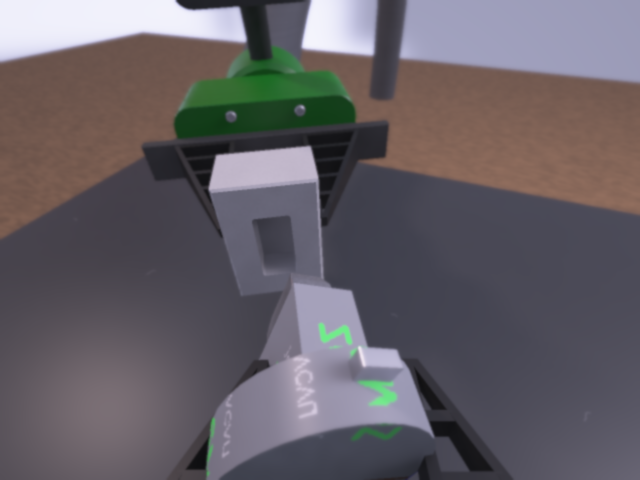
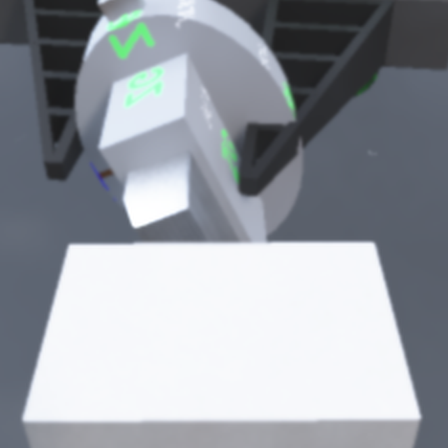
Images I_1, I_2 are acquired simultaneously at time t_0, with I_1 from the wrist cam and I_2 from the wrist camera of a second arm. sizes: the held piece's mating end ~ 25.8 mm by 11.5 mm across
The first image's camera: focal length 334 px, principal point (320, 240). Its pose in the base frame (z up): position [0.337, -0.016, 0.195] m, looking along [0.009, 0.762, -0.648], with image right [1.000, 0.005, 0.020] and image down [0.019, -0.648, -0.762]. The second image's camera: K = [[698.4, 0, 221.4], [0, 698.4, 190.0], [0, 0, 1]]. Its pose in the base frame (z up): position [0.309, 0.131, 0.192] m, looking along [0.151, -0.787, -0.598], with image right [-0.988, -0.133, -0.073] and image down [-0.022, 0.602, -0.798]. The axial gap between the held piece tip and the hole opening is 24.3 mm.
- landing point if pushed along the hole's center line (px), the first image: (290, 245)
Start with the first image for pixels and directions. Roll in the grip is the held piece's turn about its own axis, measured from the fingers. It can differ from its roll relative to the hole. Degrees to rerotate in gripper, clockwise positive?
-23°
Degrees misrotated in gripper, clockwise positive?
+23°
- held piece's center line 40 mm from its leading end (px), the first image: (312, 444)
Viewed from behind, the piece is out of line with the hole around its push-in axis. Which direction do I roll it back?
Counterclockwise
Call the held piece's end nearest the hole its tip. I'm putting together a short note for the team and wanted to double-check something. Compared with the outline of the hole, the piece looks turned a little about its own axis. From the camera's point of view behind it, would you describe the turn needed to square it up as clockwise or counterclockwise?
Counterclockwise
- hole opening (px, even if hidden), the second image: (221, 387)
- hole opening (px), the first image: (276, 247)
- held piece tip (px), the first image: (295, 298)
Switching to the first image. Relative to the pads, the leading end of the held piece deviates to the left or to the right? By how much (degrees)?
left, 9 deg
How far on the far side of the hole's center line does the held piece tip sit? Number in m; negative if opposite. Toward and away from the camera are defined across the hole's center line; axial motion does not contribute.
-0.0004
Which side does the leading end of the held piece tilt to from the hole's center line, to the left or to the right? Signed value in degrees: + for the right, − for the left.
-1
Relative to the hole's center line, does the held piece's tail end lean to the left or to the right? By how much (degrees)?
right, 1 deg
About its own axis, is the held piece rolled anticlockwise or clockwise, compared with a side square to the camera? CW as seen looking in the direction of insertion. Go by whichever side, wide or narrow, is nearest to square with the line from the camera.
clockwise
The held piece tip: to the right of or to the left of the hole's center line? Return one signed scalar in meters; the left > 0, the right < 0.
-0.0051
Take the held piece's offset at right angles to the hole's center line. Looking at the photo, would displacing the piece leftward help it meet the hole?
Yes
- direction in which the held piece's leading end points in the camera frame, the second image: [0.02, 0.60, -0.80]
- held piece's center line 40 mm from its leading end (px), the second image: (193, 132)
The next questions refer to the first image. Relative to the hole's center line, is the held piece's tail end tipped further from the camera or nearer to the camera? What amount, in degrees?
0 deg
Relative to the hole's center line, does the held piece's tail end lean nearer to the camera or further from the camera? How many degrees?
0 deg
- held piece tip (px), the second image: (189, 263)
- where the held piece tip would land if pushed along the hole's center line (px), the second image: (182, 387)
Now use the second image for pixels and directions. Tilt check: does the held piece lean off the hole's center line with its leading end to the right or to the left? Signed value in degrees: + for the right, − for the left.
1
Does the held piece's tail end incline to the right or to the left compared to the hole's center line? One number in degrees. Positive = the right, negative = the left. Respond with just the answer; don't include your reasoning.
-1
